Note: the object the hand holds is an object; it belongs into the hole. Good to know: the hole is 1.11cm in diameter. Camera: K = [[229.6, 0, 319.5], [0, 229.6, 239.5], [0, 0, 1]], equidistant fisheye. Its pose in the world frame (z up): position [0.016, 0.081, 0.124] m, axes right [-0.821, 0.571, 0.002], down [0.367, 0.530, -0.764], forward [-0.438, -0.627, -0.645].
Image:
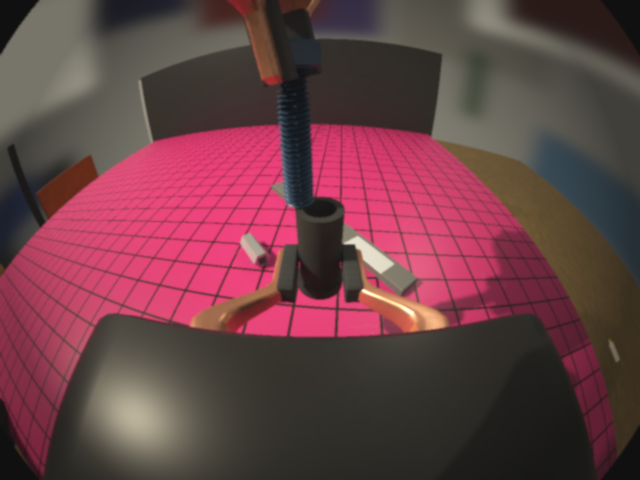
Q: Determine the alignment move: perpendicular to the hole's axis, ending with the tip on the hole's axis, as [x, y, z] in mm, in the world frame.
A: [-3.5, 7.1, 0.0]
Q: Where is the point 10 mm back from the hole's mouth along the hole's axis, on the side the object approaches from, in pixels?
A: x=320, y=180
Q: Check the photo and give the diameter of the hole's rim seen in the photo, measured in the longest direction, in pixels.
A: 34 px
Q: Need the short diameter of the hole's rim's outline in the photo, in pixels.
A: 18 px
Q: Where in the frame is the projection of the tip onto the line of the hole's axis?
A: x=320, y=207
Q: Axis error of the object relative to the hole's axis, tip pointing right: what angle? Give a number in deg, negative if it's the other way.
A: +1
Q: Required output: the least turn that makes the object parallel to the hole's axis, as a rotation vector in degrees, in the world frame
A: [-1, 0, 0]
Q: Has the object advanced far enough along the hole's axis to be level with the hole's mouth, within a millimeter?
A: yes
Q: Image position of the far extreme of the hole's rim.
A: x=319, y=199
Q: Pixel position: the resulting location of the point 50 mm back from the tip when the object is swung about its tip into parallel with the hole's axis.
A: x=293, y=44
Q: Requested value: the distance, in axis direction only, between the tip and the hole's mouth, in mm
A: 0.5 mm
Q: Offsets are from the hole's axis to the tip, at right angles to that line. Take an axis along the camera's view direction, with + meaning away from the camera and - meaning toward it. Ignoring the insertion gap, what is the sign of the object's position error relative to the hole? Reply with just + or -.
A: +
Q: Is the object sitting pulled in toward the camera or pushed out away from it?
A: Pushed out away from the camera, 4.2 mm.
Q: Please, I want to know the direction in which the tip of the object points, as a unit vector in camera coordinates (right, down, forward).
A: [0.01, 0.78, 0.63]
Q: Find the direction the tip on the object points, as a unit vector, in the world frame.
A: [0.00, 0.02, -1.00]
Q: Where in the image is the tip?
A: x=299, y=201
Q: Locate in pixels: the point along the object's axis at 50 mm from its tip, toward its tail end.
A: x=292, y=44
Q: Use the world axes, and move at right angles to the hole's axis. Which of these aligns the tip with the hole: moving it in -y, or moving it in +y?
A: +y
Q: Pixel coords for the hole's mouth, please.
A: x=320, y=208
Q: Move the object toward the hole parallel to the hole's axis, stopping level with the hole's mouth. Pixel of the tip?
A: x=299, y=202
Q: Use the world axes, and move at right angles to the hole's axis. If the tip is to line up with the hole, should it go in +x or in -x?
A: -x
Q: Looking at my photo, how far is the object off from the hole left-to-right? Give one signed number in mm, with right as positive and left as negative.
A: -6.7 mm
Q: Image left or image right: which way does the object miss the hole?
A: Image left
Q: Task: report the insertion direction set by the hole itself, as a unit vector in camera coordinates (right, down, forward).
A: [0.00, 0.77, 0.64]
